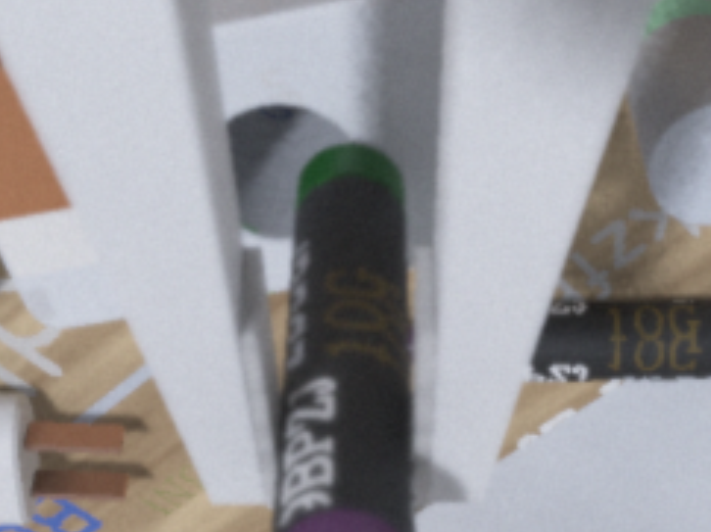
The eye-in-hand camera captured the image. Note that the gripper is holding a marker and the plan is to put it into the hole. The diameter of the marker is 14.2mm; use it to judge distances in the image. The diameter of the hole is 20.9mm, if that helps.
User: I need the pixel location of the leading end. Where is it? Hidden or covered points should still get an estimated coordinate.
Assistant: (351, 187)
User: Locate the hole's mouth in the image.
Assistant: (283, 177)
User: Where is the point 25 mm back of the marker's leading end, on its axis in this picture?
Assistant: (348, 299)
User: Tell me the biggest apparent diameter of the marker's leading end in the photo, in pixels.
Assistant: 93
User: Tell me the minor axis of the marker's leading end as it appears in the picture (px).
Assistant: 80
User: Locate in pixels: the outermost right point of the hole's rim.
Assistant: (362, 181)
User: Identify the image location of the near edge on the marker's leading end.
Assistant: (353, 146)
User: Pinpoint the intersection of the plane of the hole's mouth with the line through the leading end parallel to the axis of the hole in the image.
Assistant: (351, 181)
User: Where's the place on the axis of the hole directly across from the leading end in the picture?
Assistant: (282, 183)
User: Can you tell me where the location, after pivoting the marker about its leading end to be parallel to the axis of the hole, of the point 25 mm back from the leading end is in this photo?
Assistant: (350, 305)
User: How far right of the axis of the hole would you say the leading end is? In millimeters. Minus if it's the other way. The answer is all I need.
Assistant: 9.0
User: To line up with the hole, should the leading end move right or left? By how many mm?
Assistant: 9.0 mm left
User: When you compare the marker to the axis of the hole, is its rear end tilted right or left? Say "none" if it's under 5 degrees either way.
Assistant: none
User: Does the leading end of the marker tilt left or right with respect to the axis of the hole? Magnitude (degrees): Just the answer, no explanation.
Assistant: 0 degrees
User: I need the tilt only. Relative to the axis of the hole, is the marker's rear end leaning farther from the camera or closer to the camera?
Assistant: closer
